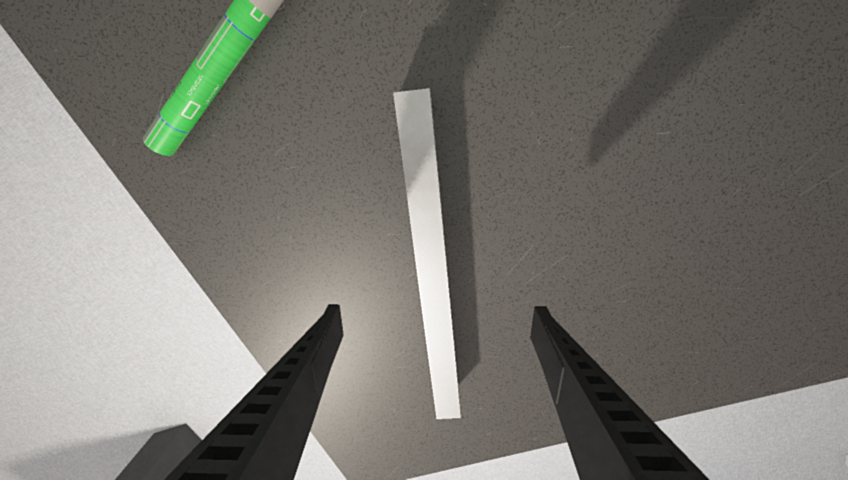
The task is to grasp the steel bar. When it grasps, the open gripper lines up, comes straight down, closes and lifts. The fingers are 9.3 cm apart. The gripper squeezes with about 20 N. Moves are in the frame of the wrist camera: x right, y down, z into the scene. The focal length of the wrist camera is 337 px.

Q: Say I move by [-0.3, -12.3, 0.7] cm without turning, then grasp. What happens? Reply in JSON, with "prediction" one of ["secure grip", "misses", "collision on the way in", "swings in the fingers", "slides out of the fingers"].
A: {"prediction": "swings in the fingers"}
